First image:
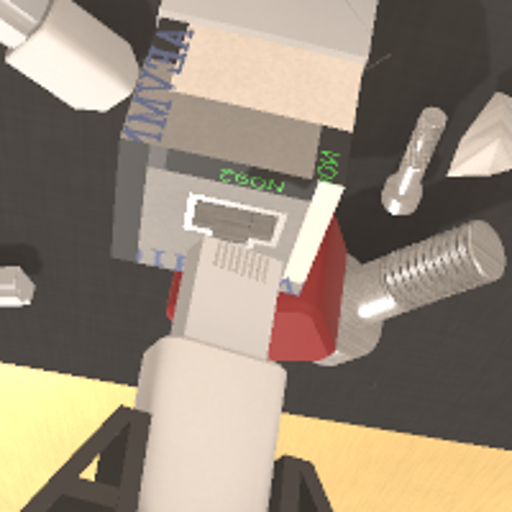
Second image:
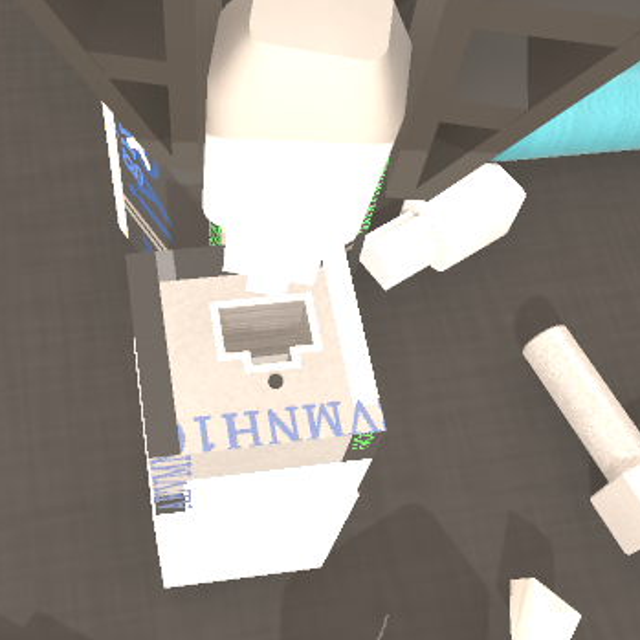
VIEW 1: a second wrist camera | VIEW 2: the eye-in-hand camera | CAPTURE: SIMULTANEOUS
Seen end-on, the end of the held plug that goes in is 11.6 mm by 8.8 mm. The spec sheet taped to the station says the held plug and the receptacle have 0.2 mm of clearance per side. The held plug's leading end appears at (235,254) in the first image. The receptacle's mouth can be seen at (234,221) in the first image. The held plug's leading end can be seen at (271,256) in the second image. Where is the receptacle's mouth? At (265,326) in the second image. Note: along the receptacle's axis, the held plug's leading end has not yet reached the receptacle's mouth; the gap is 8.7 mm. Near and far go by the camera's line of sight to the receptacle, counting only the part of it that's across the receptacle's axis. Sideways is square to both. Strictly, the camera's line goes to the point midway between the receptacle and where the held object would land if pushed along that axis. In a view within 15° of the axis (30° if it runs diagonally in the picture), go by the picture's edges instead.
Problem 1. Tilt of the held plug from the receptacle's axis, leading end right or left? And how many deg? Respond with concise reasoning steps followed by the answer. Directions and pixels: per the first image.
Leading end at (235,254)
30 mm back along its center line: (196,472)
If it were straight, that would be at (199,463)
The difference has a component of 1.0 px left
At about 8.02 px/mm, that's 1.0 / 8.02 = 0.1 mm
Its rear end leans asin(0.1 / 30) = 0° that way
So: 0°
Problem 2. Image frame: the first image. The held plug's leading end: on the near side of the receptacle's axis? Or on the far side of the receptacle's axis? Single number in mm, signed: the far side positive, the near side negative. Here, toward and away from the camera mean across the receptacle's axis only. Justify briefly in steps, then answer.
The first image: leading end at (235,254), receptacle at (234,221)
The second image: leading end at (271,256), receptacle at (265,326)
Let g be the gap along the axis, d the offset away from the first image's camera, and s the offset to the right in the first image
s ≈ 1.1 mm
In the first image it looks 4.4 mm out along the axis: 0.83 g + 0.55 d = 4.4
In the second image it looks 9.0 mm out along the axis: 0.52 g - 0.81 d + 0.26 s = 9.0
Solving: g = 8.7 mm, d = -5.2 mm
So: -5.2
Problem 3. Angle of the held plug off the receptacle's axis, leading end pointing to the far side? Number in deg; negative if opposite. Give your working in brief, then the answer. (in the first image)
If it were straight, the held plug would be seen about 58° from end-on
It's seen about 66° from end-on
Its rear end leans 66 - 58 = 8° to the far side, so its leading end points to the near side
So: -8
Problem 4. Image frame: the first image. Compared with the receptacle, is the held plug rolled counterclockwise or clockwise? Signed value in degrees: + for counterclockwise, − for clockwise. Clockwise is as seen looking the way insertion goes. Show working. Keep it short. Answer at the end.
Across its leading end, its midline runs from (196,241) to (273,267)
Matched to the receptacle, that would run from (193,246) to (276,263)
So it's rolled about 16° clockwise
So: -16
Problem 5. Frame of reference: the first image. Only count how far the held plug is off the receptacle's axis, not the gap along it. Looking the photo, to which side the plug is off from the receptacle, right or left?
Right
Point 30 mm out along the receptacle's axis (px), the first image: (198,412)
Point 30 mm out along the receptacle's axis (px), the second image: (286,175)
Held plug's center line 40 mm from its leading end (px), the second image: (319,25)
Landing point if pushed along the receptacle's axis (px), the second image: (266,293)
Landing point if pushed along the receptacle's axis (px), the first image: (245,202)
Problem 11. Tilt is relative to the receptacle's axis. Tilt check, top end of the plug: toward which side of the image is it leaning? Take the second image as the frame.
Right
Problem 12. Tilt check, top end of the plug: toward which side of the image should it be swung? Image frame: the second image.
Left
